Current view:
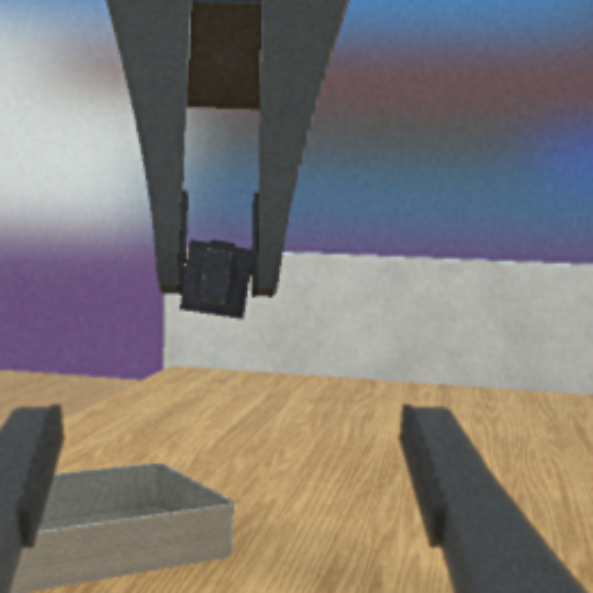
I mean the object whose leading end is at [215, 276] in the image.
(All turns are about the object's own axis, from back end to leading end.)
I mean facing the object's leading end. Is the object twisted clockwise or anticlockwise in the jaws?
Clockwise
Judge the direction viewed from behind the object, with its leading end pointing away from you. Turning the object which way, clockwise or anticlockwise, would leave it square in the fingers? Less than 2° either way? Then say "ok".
Clockwise
